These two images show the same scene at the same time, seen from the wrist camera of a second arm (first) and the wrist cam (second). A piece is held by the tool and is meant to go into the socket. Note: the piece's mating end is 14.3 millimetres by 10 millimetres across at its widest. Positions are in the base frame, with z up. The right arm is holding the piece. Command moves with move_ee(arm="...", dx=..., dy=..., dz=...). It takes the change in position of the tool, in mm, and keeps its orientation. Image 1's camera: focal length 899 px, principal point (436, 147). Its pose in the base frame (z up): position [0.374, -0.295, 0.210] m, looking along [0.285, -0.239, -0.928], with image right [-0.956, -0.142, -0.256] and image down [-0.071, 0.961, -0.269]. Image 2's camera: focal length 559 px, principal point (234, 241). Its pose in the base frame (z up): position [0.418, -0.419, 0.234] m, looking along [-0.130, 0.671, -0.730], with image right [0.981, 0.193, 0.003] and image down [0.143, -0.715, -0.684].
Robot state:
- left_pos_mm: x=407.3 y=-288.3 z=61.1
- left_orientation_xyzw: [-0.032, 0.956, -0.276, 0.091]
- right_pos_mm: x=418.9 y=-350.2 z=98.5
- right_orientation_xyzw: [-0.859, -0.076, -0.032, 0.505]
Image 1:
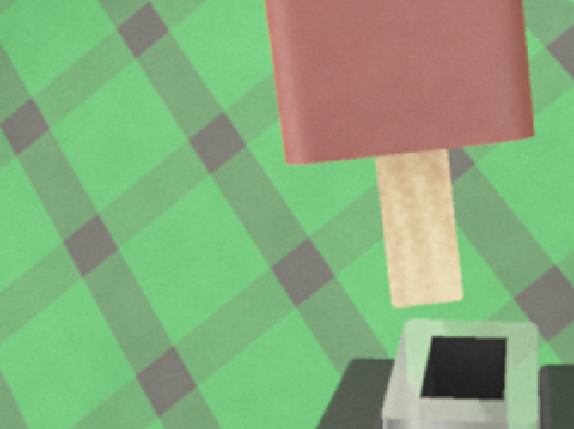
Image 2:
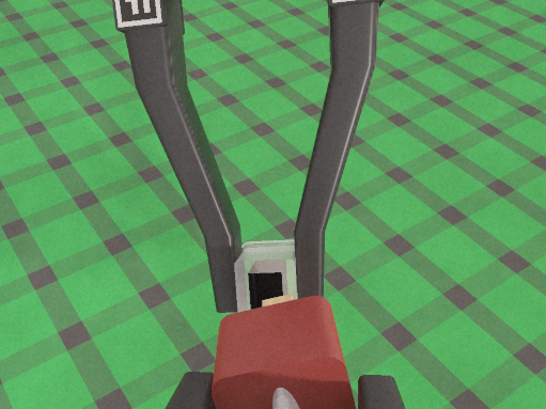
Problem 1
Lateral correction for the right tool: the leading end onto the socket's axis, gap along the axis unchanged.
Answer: move_ee(arm="right", dx=-6.7, dy=1.6, dz=2.2)

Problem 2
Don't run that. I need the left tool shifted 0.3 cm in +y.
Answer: move_ee(arm="left", dx=0.0, dy=3.0, dz=0.0)
